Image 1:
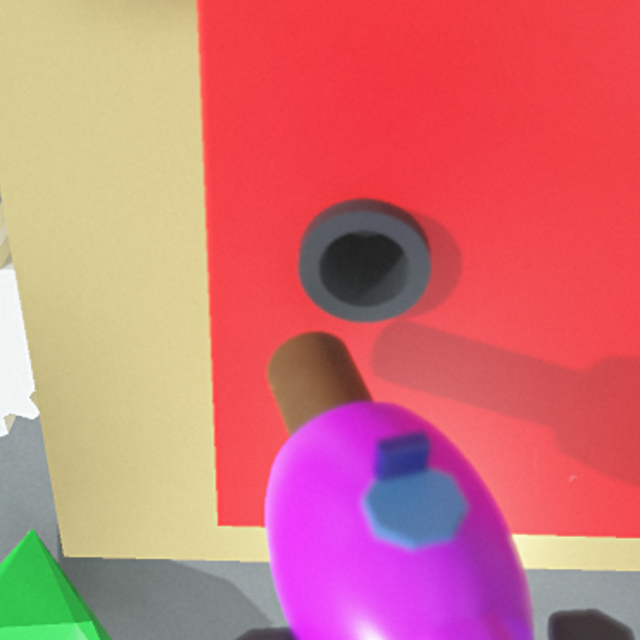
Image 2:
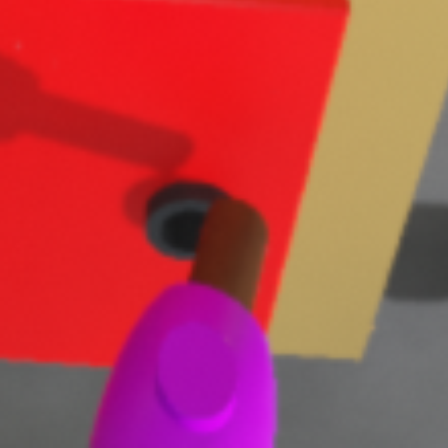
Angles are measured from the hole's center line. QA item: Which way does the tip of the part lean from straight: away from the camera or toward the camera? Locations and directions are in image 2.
The tip leans 6.8° away from the camera.
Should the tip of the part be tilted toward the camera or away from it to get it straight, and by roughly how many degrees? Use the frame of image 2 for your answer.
Toward the camera, 6.8°
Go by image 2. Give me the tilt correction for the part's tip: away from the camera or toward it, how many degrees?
Toward the camera, 6.8°
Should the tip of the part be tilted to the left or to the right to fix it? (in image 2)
The tip should be tilted to the left.
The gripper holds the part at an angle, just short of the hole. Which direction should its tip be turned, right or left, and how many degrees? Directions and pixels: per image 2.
Left, 18.7 degrees
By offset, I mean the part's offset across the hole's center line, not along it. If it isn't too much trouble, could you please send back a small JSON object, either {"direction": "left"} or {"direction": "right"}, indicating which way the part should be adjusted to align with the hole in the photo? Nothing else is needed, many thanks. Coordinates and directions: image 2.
{"direction": "left"}
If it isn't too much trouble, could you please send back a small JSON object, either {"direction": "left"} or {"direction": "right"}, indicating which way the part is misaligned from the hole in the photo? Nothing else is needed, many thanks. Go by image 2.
{"direction": "right"}
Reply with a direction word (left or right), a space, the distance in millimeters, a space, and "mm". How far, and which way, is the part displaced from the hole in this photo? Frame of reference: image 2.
right 5.7 mm
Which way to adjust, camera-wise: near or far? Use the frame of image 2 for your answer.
Far.
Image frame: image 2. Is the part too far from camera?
No
